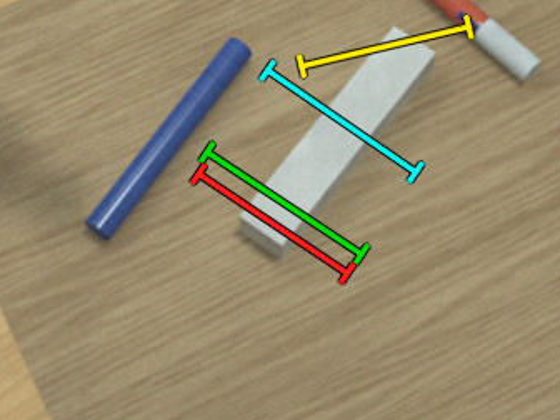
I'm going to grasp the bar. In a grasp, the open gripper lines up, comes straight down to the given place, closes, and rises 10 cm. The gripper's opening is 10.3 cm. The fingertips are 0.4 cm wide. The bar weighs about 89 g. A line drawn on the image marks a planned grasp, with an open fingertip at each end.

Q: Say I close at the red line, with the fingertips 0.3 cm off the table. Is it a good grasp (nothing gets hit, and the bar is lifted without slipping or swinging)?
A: Yes
